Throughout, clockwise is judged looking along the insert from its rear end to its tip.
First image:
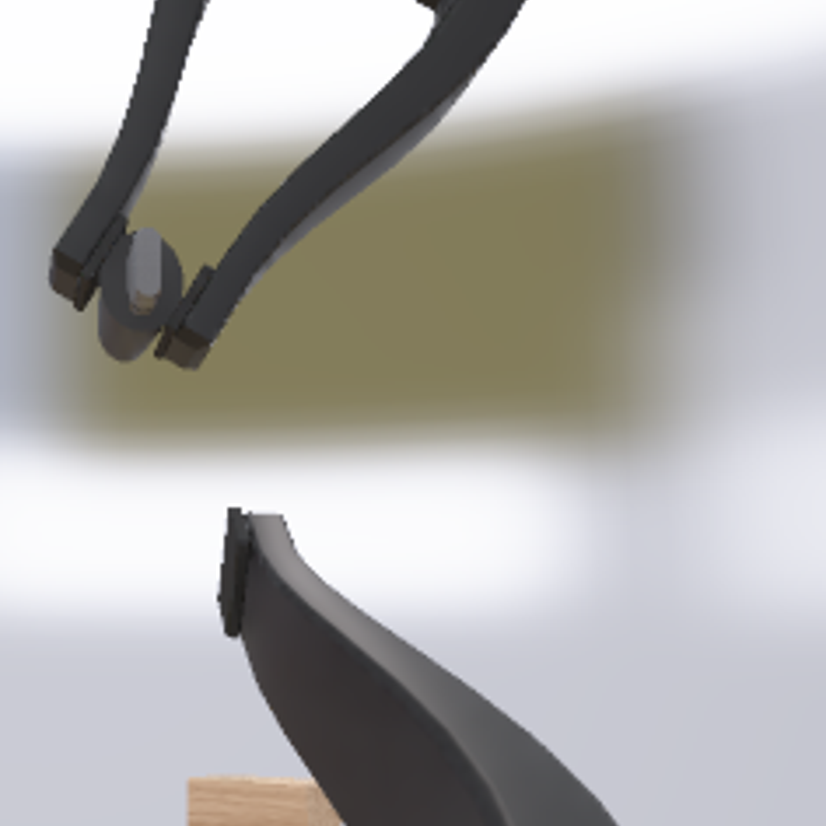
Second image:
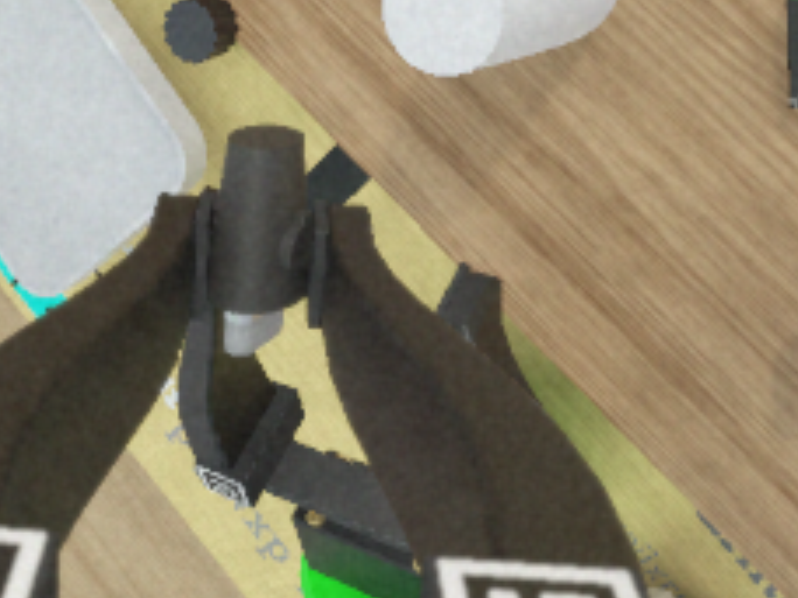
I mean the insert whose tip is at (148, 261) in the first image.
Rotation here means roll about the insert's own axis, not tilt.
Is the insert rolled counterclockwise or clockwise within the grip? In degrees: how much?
clockwise, 31°
